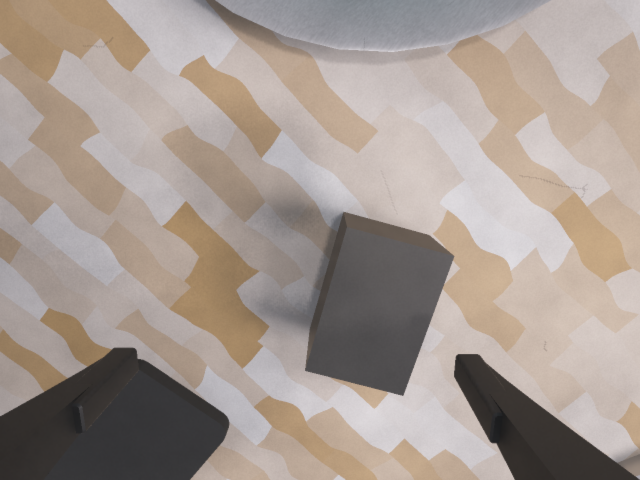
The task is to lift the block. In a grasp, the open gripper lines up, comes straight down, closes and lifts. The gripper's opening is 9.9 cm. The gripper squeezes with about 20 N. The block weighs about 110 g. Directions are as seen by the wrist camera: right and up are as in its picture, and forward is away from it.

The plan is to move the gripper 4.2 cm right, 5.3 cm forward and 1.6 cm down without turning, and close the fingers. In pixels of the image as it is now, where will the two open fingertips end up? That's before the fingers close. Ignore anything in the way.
(286, 358) and (506, 362)

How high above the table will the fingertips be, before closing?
3.5 cm

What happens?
It's held firmly, and lifts cleanly.

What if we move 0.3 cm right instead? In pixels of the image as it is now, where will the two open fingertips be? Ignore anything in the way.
(149, 359) and (465, 365)

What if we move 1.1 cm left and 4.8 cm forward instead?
(164, 325) and (389, 329)

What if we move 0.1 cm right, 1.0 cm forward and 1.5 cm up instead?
(156, 306) and (447, 311)
